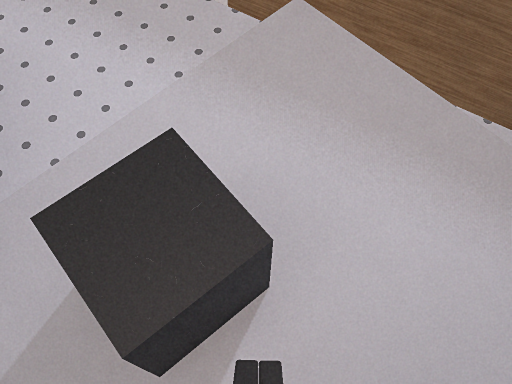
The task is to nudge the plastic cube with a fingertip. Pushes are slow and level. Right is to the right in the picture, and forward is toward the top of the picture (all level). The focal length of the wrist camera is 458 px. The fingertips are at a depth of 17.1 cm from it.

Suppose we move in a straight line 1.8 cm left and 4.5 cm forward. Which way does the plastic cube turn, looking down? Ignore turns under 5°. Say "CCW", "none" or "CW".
CCW

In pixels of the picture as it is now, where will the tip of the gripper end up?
[215, 263]

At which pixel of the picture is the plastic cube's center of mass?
[165, 257]
